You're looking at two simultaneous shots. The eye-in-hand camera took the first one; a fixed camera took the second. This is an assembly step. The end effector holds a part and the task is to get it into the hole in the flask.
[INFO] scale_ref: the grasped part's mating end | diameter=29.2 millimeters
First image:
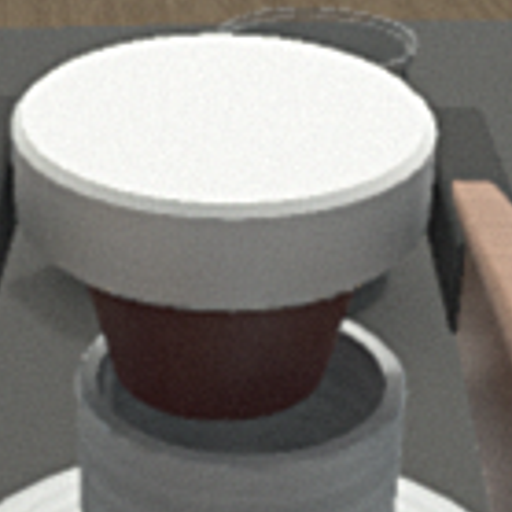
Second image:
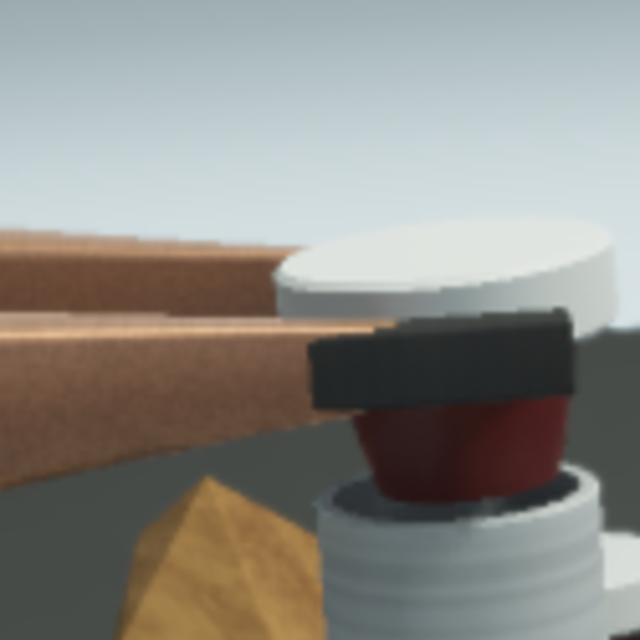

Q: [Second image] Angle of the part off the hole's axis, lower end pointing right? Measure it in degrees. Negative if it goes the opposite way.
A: 2.7

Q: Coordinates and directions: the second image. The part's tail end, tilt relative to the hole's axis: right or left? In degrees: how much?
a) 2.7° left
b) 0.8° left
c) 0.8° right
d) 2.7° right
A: a

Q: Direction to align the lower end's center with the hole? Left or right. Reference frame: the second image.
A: left

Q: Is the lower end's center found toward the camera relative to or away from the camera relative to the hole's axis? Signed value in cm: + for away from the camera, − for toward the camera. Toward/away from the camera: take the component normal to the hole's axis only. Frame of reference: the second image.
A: 0.2

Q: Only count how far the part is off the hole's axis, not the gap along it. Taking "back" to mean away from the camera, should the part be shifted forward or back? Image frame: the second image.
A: forward
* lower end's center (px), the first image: (219, 360)
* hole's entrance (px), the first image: (241, 374)
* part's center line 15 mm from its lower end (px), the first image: (221, 235)
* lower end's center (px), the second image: (469, 480)
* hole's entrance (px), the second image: (457, 490)
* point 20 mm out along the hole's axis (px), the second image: (446, 329)
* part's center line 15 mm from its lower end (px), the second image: (455, 360)
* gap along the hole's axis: 0.1 cm
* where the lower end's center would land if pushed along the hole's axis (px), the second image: (469, 485)
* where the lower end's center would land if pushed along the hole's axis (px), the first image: (219, 366)

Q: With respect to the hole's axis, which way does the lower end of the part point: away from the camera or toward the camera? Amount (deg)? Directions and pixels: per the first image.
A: 2.7° away

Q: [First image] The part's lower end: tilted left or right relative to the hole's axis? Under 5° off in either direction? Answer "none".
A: none
